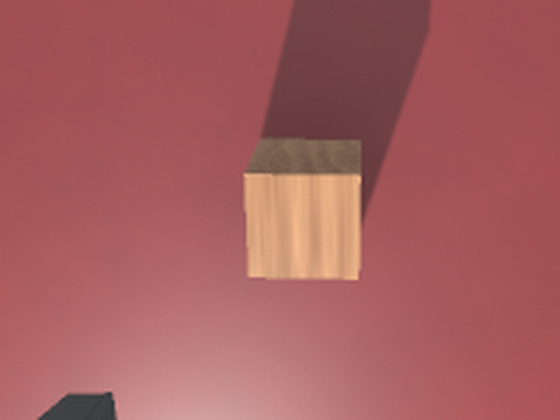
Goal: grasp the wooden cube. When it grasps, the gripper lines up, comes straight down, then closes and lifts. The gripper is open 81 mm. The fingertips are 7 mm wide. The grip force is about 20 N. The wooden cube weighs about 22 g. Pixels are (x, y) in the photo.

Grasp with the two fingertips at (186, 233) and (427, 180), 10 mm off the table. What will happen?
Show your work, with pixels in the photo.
Way in: clear.
The fingers overlap it by 24 mm from their tips.
Width at the pads: 35 mm
Once gripped, the pads press on it about 15° from head-on.
Weight: about 22 g
Center of mass: (307, 205), 3 mm horizontally from the middle of where it's gripped
The pads can hold that.
Answer: It's held firmly, and lifts cleanly.
